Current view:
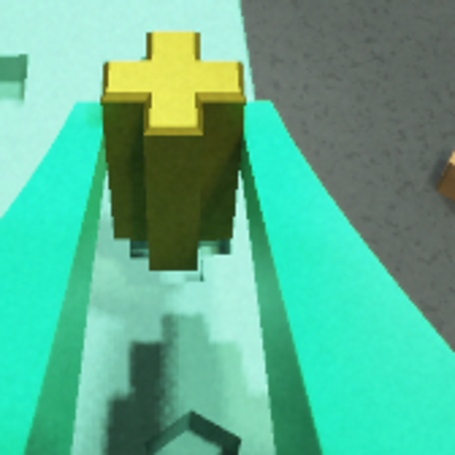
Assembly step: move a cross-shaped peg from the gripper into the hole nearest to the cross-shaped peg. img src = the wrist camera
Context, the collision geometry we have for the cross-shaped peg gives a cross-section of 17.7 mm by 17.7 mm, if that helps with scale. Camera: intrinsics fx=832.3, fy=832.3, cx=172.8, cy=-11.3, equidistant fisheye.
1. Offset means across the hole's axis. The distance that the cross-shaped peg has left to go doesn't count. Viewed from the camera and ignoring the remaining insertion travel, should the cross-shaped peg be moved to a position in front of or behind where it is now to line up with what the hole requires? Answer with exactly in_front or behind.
behind
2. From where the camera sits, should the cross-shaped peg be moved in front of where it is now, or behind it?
behind
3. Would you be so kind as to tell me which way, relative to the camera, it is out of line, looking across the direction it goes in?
Toward the camera
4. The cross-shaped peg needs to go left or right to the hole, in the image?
Right
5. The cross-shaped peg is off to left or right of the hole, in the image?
Left
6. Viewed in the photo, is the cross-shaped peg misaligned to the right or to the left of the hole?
Left
